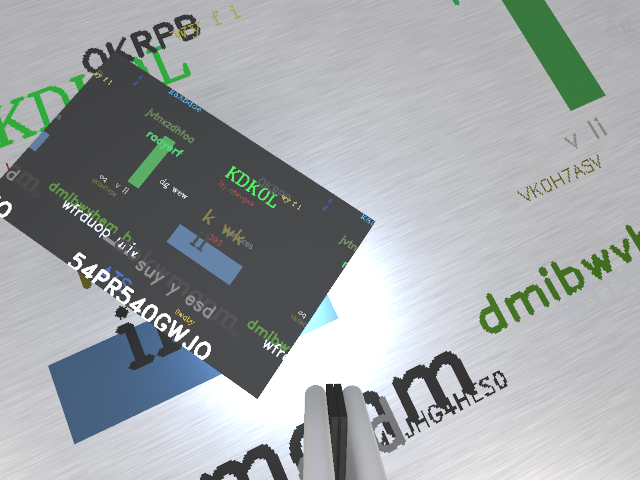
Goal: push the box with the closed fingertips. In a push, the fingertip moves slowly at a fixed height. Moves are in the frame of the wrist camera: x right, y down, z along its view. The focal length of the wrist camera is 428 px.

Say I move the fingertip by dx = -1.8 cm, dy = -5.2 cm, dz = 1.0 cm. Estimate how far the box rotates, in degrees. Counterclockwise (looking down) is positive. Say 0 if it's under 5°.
19

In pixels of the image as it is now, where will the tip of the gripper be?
(275, 250)

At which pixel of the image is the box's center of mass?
(196, 227)

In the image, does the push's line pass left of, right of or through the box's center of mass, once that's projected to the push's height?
Right of it
